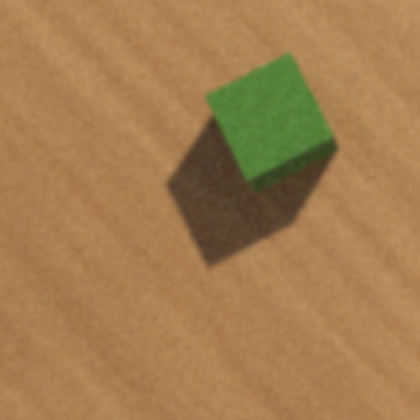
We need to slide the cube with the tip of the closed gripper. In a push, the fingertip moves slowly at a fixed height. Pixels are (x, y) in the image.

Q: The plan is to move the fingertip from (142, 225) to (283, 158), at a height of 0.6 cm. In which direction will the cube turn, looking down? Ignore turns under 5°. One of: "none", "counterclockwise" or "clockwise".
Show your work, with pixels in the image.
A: In the image, it goes mostly right.
The center of mass is at (272, 123).
The push's line passes below the center of mass.
Pushing right, below the center of mass, turns it counterclockwise.
Answer: counterclockwise
